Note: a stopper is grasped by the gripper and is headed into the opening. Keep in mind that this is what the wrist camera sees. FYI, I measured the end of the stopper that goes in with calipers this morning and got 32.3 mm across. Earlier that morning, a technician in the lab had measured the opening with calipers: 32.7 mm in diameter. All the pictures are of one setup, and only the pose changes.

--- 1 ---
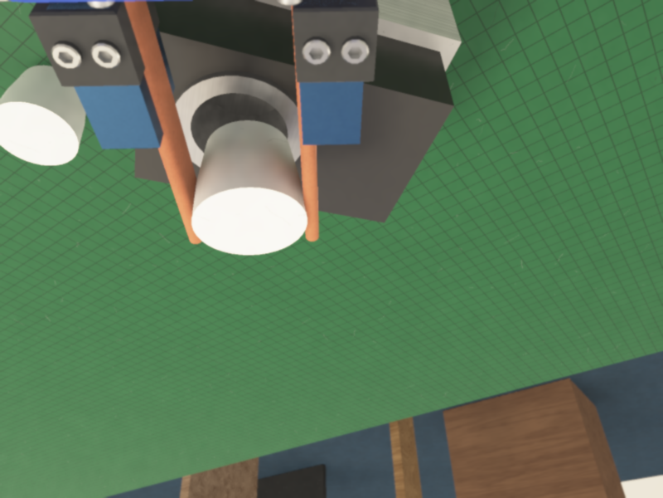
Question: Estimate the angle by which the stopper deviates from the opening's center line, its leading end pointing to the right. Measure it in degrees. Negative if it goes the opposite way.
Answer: -5
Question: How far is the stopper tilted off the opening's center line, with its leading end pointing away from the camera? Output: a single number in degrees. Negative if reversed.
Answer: -4
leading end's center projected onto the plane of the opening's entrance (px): (250, 133)
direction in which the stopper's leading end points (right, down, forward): [-0.10, -0.84, 0.53]
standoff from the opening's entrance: 9.0 mm

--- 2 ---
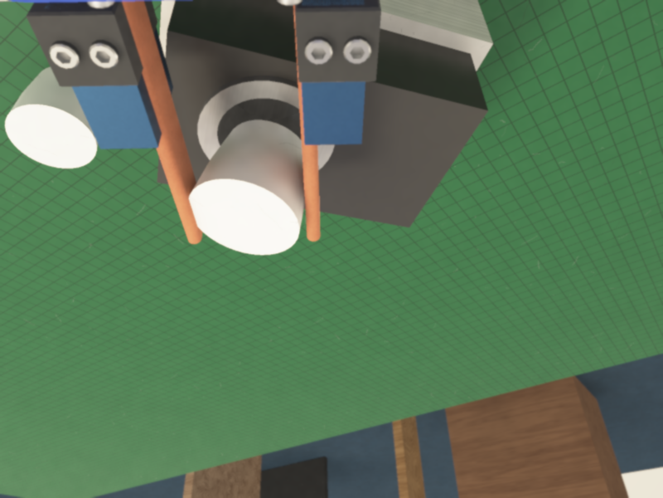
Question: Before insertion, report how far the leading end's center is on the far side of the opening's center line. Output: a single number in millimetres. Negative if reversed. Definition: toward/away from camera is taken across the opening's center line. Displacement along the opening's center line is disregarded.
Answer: +3.5
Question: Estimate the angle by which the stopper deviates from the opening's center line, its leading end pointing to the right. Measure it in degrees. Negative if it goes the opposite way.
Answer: +12
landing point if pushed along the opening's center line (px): (268, 146)
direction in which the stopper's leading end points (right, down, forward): [0.18, -0.79, 0.59]
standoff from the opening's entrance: 3.0 mm

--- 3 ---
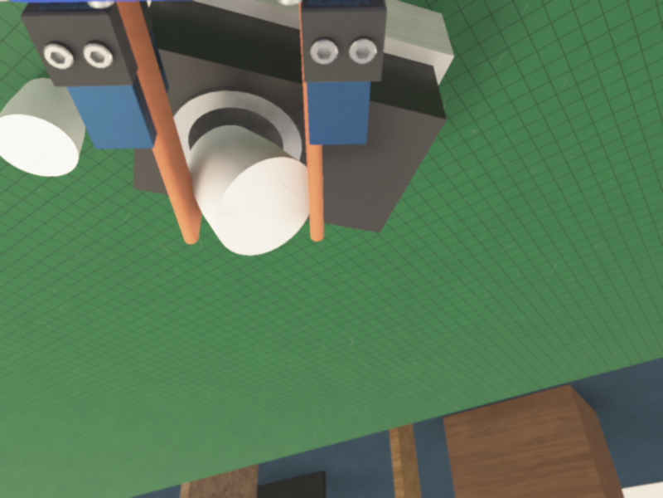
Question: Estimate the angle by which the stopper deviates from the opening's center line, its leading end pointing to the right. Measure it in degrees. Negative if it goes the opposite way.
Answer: -30
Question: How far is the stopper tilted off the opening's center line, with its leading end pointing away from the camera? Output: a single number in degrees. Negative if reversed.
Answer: +18
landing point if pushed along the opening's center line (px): (226, 146)
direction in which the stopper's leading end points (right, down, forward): [-0.57, -0.56, 0.60]
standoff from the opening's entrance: 8.6 mm

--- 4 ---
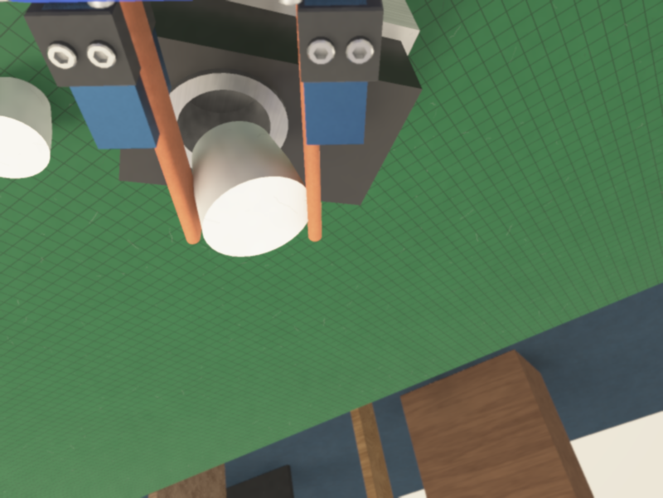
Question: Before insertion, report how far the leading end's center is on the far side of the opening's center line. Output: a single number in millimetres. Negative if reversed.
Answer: -3.1
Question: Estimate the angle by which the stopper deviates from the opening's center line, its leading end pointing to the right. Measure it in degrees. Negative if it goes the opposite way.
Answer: -12
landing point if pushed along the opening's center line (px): (230, 121)
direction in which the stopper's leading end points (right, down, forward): [-0.37, -0.75, 0.55]
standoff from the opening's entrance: 17.3 mm

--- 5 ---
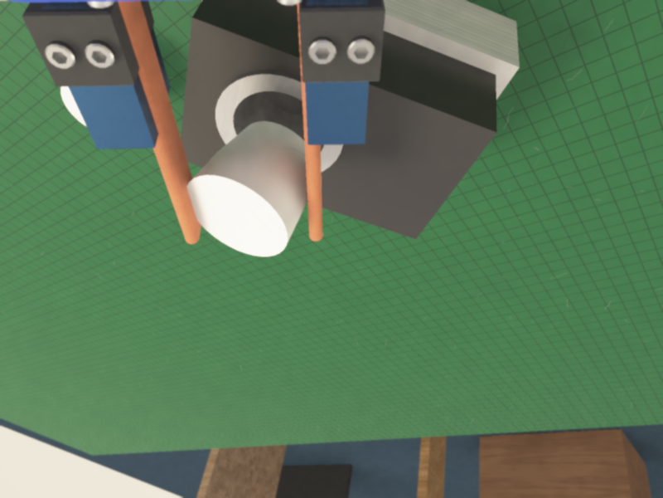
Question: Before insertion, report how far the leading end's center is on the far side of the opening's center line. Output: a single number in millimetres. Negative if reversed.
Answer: -0.9
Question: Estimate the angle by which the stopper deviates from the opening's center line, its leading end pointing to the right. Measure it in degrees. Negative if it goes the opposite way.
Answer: +12
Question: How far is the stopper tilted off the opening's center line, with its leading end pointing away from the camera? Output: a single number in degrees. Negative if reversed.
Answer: -4
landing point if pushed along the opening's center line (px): (286, 131)
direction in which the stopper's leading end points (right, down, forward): [0.38, -0.74, 0.55]
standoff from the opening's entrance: 12.1 mm

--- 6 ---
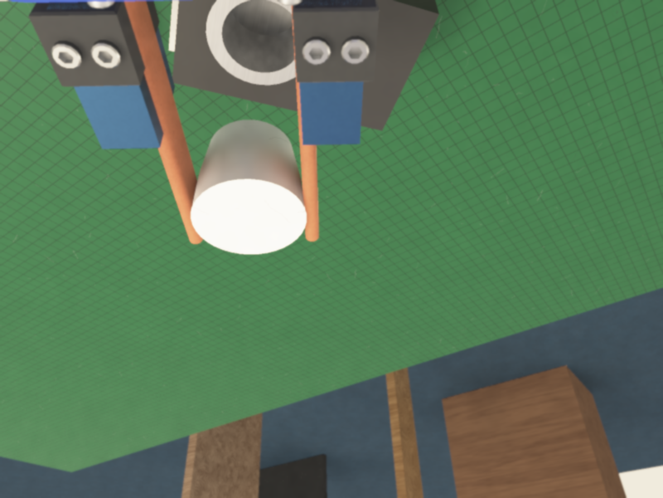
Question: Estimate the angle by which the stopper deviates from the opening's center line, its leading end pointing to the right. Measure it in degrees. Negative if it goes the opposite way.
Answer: -2
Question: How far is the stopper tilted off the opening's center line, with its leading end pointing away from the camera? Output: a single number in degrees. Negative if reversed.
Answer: +1
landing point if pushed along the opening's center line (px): (261, 38)
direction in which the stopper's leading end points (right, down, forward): [-0.07, -0.80, 0.60]
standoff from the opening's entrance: 68.3 mm

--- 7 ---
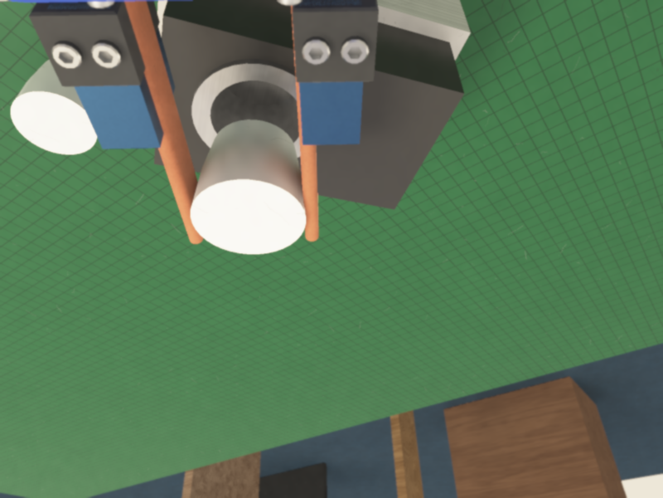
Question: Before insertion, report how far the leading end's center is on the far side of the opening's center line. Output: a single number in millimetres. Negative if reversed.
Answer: 0.0
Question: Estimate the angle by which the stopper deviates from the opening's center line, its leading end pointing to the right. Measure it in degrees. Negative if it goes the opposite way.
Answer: 0
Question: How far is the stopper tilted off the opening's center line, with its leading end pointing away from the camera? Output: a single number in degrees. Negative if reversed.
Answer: 0
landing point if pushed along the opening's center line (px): (257, 120)
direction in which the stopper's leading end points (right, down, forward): [-0.03, -0.80, 0.60]
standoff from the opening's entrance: 16.6 mm

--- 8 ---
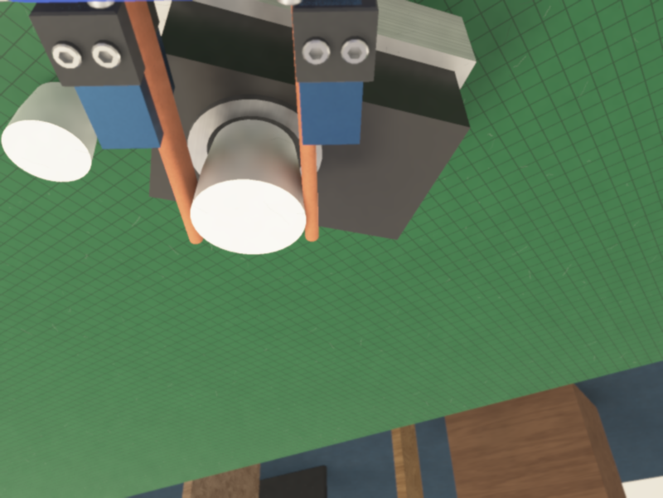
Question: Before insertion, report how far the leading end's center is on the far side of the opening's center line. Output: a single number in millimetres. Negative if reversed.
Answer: -2.6
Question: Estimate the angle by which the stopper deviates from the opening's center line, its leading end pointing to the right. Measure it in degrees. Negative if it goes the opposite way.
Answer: 0
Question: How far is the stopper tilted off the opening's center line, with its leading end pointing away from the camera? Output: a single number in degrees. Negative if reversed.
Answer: 0
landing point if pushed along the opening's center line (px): (254, 148)
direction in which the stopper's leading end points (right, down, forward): [-0.03, -0.80, 0.60]
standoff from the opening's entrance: 1.9 mm
